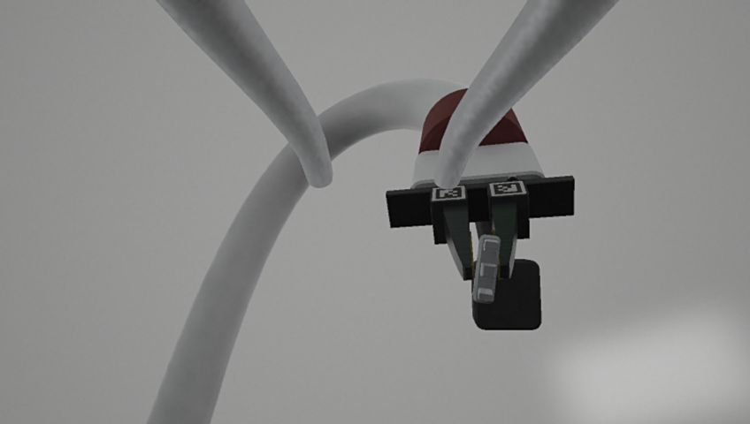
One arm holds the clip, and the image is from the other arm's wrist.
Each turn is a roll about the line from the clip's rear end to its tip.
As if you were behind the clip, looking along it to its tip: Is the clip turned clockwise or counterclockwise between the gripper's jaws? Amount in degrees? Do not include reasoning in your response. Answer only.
Counterclockwise, 11 deg
